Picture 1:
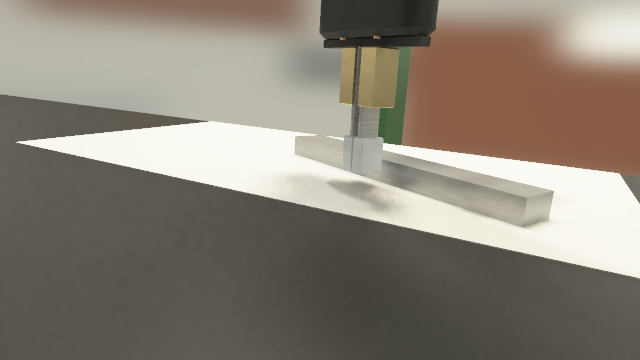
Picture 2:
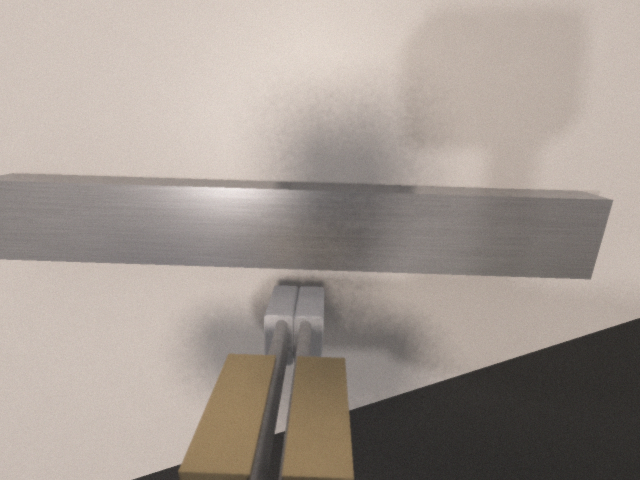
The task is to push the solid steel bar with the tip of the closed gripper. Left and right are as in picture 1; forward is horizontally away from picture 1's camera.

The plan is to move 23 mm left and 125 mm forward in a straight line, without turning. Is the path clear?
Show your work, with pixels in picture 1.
Path of the gripper's tip: (361, 170) to (327, 142)
Height above the table: 11 mm to 11 mm
After 24 mm, a finger hits the solid steel bar at (361, 161).
Answer: No
